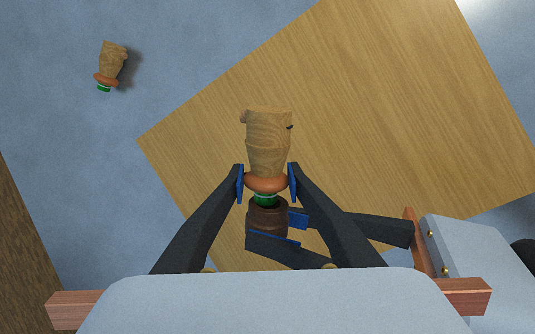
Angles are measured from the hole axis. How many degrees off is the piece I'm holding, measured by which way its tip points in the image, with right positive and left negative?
1.7°
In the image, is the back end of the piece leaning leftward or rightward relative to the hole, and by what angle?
Leftward, 1.7°
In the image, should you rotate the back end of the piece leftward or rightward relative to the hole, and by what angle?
Rightward, 1.7°
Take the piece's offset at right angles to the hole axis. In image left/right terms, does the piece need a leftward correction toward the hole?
No
